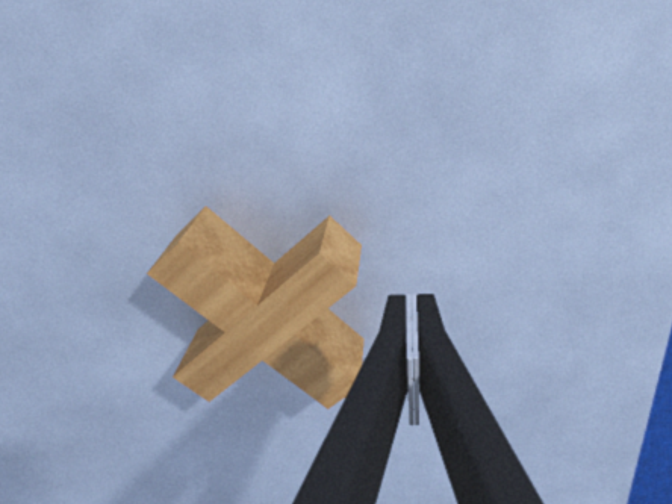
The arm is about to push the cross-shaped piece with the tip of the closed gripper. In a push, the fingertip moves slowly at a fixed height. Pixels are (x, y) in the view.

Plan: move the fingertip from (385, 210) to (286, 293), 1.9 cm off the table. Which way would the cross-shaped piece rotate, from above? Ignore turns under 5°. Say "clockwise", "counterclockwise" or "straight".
straight
